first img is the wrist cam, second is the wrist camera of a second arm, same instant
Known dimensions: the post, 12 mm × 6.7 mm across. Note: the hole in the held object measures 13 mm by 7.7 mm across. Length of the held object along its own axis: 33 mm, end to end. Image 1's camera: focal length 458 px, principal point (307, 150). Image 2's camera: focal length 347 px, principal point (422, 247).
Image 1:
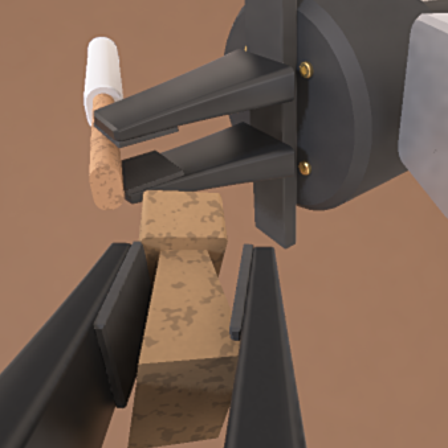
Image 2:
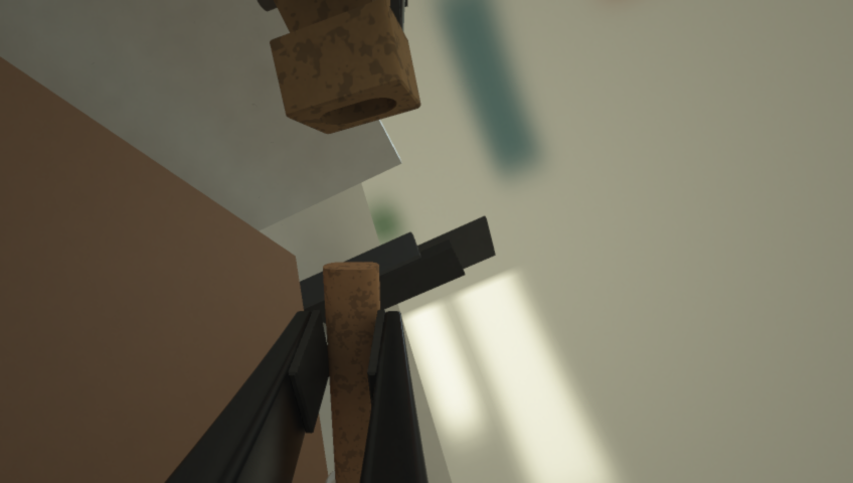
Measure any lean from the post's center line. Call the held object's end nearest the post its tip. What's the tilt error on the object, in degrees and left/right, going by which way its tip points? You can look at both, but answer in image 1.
7.0° right
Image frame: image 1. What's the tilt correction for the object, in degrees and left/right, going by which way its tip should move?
7.0° left
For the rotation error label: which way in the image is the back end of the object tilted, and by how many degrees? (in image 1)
Left, 7.0°
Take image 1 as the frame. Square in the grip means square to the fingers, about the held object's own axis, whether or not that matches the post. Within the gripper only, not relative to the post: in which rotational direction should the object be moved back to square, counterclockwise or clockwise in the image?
Counterclockwise
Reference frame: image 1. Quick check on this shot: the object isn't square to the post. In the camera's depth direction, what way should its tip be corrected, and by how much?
Away from the camera, 12.0°
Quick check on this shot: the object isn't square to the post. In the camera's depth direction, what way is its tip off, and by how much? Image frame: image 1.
Toward the camera, 12.0°
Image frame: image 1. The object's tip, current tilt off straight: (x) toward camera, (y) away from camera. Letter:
x
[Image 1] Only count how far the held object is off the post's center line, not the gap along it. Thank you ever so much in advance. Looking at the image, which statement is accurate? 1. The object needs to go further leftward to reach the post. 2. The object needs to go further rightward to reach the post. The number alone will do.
1
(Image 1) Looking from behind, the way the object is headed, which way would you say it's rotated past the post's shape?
Clockwise.
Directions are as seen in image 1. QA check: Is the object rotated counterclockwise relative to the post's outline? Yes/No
No
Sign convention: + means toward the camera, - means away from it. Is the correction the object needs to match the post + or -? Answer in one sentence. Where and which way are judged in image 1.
The correction is -.
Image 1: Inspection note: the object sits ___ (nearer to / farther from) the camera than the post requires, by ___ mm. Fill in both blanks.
Nearer to, 5.5 mm
